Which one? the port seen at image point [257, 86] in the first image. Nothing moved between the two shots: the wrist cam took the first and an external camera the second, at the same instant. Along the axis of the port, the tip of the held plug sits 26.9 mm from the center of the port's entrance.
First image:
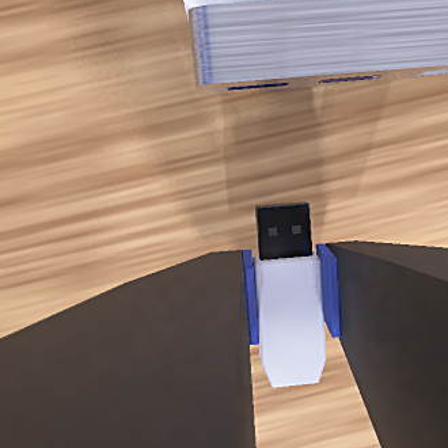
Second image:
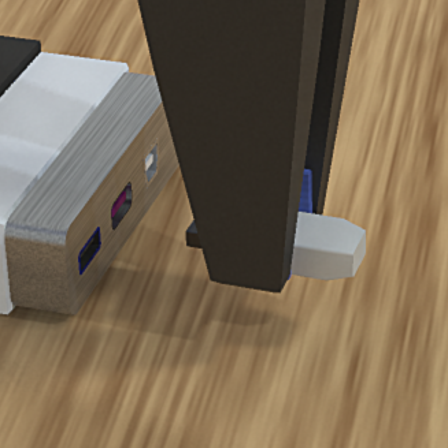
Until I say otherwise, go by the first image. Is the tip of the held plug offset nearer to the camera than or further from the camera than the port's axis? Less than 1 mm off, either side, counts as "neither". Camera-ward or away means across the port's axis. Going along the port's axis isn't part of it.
Nearer

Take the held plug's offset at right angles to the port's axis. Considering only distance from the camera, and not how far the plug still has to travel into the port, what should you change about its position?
Move it farther from the camera

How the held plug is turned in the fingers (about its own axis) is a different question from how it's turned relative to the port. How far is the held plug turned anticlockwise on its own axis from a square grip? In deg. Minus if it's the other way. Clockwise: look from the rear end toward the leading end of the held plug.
-2

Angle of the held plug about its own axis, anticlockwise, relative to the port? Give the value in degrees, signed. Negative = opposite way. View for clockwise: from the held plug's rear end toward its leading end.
0

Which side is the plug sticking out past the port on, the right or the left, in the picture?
right

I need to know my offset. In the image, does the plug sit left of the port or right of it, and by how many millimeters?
Right of it, 3.2 mm
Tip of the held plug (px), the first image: [281, 204]
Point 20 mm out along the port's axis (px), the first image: [265, 172]
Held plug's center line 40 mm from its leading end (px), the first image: [293, 372]
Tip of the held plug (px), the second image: [194, 226]
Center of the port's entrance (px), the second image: [89, 250]
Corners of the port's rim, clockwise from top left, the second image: [98, 229], [99, 245], [80, 271], [79, 255]
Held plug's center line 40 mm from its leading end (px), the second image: [352, 252]
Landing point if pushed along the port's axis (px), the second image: [90, 210]
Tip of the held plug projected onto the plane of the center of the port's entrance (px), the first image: [271, 80]
